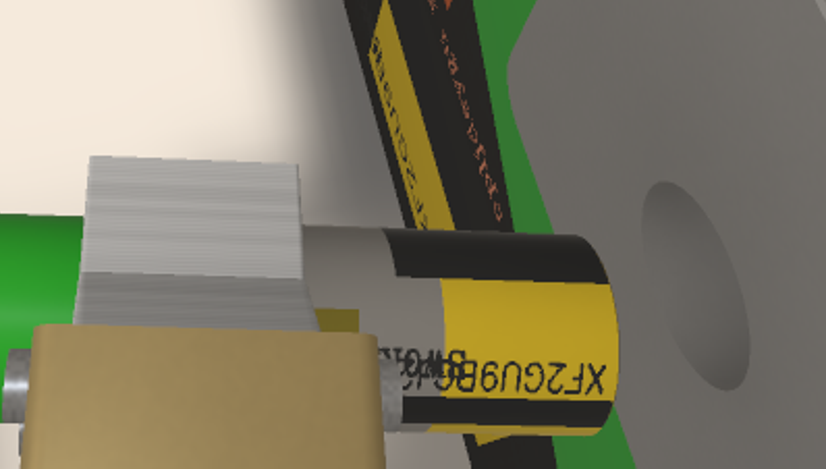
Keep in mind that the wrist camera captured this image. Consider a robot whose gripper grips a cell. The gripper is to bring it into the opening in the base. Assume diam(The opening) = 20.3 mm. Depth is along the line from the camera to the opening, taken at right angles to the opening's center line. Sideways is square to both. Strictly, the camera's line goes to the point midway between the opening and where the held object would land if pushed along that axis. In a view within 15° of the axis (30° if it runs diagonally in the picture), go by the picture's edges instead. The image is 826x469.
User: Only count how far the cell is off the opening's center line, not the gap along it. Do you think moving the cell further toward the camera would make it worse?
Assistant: Yes

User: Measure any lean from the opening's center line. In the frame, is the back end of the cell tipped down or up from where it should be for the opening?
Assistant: up

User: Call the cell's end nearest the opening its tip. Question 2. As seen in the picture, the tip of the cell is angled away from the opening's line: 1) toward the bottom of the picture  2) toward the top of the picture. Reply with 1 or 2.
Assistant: 1

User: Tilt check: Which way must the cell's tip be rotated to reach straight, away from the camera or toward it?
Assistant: The tip must be rotated 5° toward the camera.

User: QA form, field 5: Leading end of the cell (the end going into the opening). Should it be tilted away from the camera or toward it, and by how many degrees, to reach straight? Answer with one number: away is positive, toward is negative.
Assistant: -5°

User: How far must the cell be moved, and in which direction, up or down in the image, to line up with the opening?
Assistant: 2.3 mm up
